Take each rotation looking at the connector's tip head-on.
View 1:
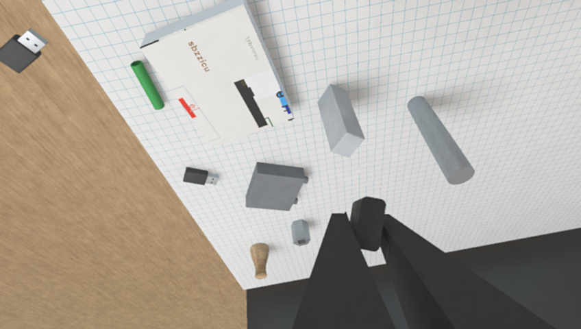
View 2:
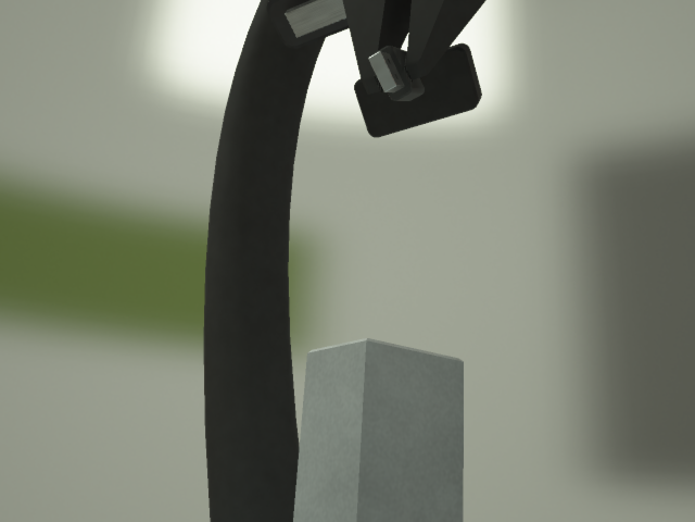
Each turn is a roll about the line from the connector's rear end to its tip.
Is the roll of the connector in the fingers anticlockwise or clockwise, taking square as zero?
anticlockwise
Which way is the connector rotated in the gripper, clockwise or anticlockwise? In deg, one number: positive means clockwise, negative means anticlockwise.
-11
